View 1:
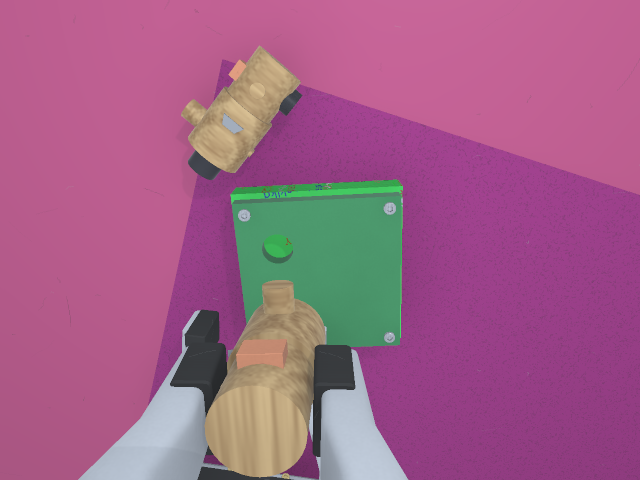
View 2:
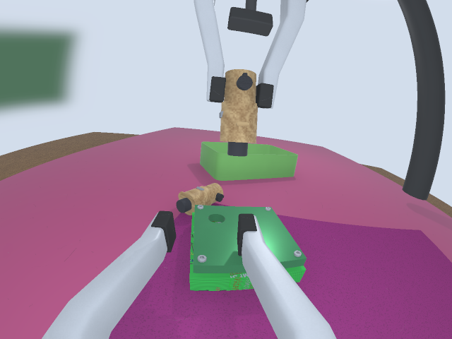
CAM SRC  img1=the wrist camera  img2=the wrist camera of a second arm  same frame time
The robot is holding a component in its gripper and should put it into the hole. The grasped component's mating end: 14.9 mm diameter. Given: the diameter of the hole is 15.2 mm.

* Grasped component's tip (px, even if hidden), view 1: (290, 322)
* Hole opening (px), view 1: (277, 249)
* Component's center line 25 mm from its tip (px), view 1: (279, 355)
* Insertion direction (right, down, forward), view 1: [0.00, -0.34, 0.94]
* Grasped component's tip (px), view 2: (237, 155)
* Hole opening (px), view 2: (216, 218)
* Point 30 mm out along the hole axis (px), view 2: (219, 186)
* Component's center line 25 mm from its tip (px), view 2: (238, 121)
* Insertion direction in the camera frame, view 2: [-0.11, 0.95, 0.29]
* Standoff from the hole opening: 58.7 mm
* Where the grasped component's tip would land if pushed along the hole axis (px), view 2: (228, 222)
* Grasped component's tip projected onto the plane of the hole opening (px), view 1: (298, 260)
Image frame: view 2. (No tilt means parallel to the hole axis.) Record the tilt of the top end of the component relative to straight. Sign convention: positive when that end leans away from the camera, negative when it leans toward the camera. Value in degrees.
7°
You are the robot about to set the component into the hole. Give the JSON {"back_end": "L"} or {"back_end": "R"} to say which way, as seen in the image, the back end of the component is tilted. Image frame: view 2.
{"back_end": "L"}
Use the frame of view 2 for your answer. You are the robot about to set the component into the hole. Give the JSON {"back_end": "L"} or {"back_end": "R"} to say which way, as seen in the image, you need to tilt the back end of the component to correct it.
{"back_end": "R"}
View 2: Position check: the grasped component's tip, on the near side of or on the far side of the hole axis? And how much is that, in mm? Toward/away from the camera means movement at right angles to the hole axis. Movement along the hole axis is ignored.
Near side, 4.6 mm
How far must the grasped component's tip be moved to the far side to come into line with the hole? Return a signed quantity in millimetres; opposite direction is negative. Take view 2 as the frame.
4.6
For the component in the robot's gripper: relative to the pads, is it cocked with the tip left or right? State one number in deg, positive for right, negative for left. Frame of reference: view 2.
3
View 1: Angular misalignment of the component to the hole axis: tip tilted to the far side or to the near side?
Far side
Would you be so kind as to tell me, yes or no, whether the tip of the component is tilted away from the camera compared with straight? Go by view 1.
Yes
